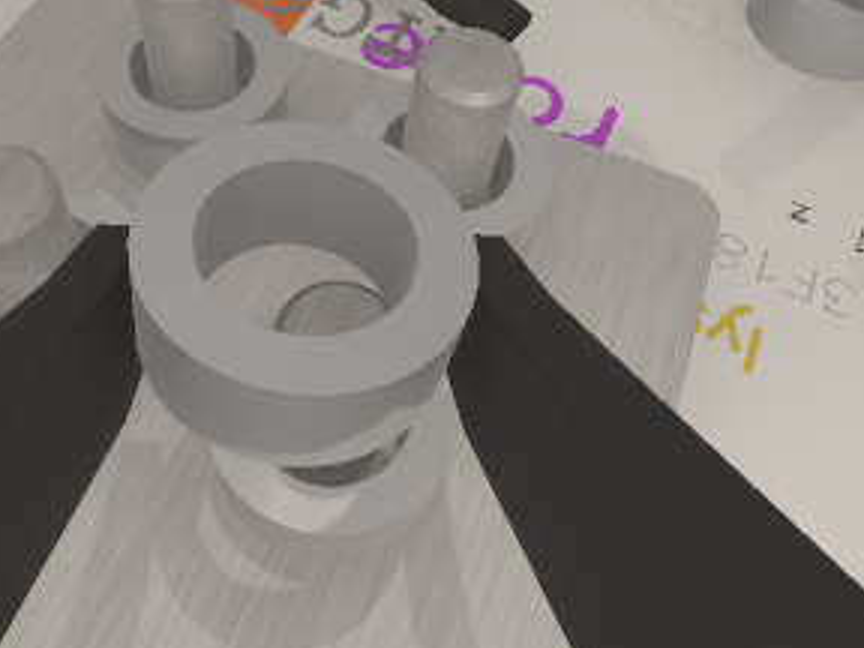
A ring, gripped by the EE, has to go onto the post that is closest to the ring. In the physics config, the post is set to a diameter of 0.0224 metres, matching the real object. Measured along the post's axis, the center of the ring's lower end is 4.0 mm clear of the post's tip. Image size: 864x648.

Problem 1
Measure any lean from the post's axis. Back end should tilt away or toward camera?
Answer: toward
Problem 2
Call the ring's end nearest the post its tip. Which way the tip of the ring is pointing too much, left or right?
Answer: It points too much to the left.
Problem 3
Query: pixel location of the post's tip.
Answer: (339, 333)
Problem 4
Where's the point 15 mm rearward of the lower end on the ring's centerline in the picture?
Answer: (302, 265)
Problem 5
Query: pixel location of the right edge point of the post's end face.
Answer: (395, 337)
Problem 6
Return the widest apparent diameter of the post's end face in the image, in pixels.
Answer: 111
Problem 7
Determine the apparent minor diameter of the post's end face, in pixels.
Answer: 100
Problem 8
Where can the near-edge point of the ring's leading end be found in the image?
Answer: (281, 467)
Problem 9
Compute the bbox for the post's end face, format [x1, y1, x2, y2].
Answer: [284, 284, 395, 385]
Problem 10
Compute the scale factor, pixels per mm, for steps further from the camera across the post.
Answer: 5.5
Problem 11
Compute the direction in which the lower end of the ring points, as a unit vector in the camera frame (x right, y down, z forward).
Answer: [-0.11, 0.64, 0.76]
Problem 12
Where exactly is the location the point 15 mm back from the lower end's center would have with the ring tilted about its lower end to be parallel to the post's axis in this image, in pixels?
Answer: (294, 276)
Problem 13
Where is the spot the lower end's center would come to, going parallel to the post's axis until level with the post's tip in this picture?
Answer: (293, 333)
